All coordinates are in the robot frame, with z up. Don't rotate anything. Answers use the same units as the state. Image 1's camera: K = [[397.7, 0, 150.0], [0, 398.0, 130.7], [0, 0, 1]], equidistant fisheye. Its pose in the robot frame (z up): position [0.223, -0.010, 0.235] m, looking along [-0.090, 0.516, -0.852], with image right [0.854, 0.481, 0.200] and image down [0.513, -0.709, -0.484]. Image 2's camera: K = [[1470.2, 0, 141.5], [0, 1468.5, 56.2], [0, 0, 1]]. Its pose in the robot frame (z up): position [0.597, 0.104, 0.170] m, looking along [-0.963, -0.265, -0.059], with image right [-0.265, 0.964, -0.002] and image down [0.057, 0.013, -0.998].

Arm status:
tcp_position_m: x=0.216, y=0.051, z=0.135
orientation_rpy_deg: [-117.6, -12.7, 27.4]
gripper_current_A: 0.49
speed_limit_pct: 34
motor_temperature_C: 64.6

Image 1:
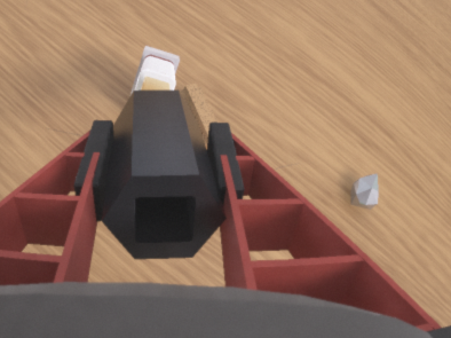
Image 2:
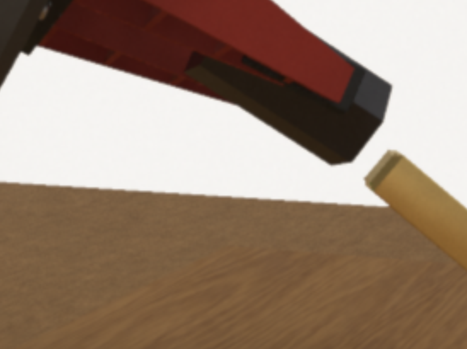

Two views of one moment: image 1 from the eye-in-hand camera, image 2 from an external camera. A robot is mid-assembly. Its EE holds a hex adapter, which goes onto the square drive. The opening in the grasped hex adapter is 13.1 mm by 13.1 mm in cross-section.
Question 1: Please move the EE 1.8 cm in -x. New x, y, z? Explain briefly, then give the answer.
Now at x=0.216, y=0.051, z=0.135
Move by x=-0.018, y=0.000, z=0.000
x: 0.216 - 0.018 = 0.198
y: 0.051 + 0.000 = 0.051
z: 0.135 + 0.000 = 0.135
So: x=0.198, y=0.051, z=0.135
